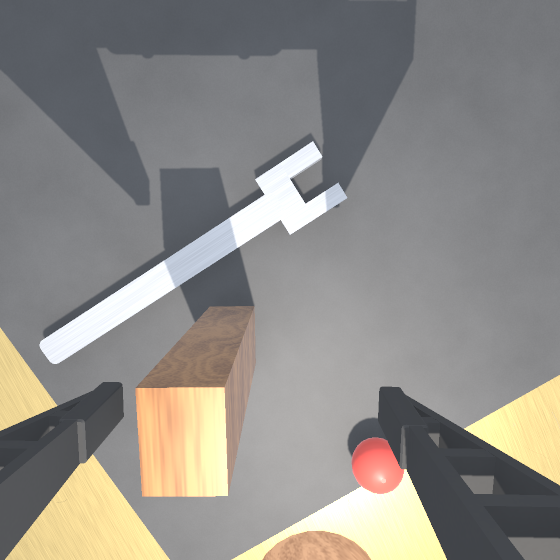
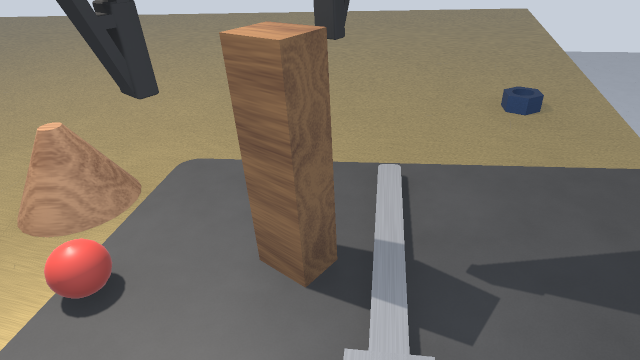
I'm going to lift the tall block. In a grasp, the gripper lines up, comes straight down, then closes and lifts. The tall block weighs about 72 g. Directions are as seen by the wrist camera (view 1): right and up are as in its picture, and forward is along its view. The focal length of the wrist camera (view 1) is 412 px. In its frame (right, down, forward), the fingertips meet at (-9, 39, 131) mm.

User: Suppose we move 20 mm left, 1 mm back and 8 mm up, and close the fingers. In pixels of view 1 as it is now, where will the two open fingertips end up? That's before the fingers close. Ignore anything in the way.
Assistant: (58, 375) and (314, 380)

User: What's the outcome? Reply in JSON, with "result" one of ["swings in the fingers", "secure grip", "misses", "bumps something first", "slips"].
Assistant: {"result": "secure grip"}
